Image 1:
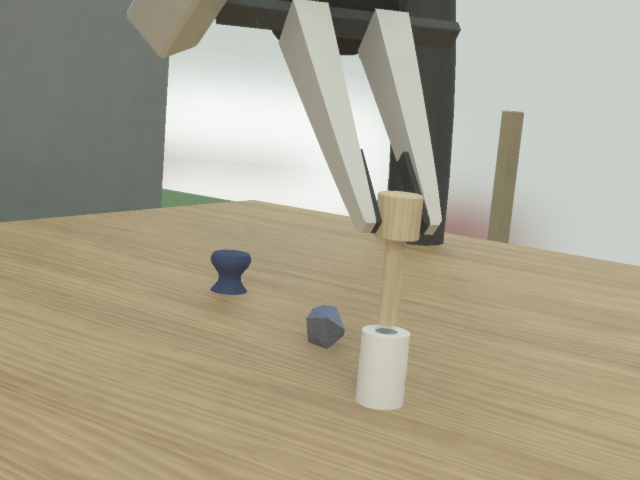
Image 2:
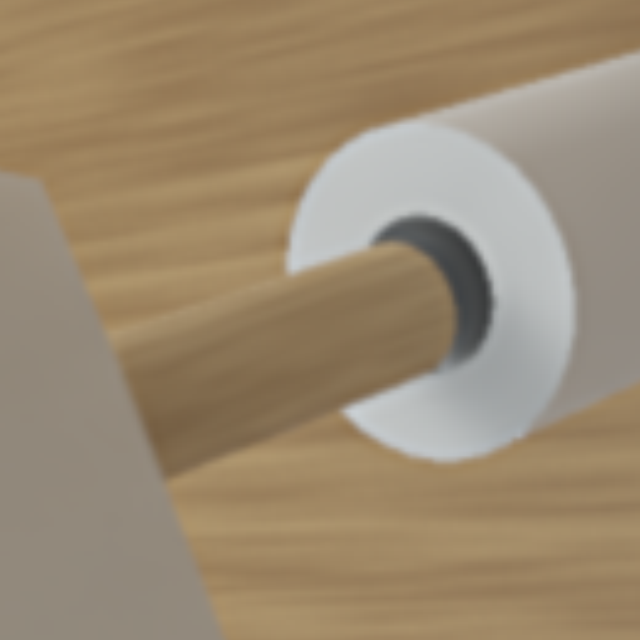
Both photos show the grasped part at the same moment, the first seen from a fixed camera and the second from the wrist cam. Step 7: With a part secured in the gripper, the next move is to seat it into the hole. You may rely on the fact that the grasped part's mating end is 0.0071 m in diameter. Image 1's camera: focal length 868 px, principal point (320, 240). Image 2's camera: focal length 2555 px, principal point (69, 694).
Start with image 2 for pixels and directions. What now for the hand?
It's lined up and straight, so push it straight in.
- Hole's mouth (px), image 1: (386, 331)
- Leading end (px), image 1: (387, 323)
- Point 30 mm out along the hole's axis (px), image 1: (394, 249)
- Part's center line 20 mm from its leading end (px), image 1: (392, 269)
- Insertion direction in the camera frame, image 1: [-0.08, 0.98, 0.17]
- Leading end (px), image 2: (396, 312)
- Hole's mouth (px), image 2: (424, 294)
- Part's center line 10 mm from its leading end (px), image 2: (276, 356)
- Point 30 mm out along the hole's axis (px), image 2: (35, 442)
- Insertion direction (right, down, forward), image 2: [0.66, -0.32, 0.68]
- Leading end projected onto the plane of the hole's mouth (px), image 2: (426, 300)
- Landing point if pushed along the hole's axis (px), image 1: (386, 331)
